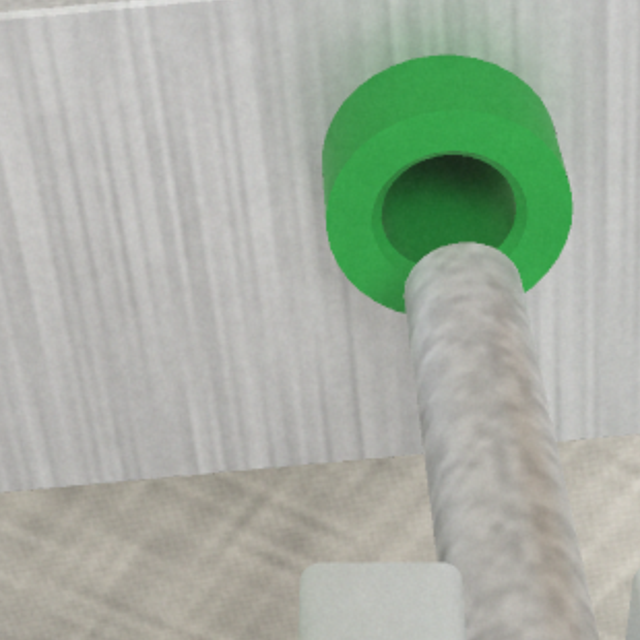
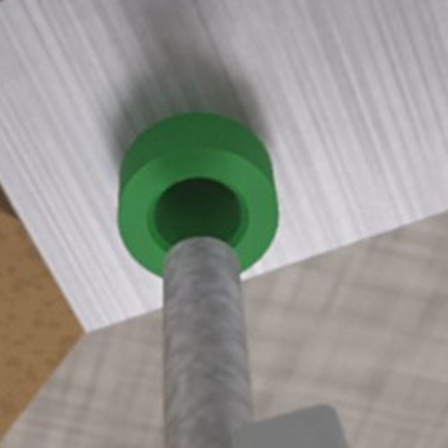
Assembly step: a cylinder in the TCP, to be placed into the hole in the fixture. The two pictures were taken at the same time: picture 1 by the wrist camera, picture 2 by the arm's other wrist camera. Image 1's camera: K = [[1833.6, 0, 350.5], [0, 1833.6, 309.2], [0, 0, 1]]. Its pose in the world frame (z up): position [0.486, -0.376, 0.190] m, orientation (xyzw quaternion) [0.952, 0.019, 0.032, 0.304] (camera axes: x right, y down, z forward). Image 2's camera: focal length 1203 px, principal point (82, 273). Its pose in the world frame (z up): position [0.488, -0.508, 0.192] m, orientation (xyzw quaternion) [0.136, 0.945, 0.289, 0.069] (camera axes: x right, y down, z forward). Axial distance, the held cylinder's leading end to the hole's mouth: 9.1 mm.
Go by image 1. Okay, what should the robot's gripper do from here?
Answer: It's lined up and straight, so slide it straight in.
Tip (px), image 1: (462, 291)
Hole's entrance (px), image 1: (449, 218)
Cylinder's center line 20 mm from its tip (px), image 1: (498, 498)
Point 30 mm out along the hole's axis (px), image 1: (500, 513)
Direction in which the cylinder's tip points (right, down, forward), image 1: [-0.05, -0.58, 0.81]
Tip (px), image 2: (200, 269)
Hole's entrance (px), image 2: (197, 218)
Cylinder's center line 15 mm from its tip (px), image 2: (205, 365)
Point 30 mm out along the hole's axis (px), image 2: (207, 408)
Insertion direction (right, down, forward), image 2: [0.05, -0.57, 0.82]
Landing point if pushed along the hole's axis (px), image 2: (198, 220)
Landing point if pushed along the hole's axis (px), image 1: (449, 215)
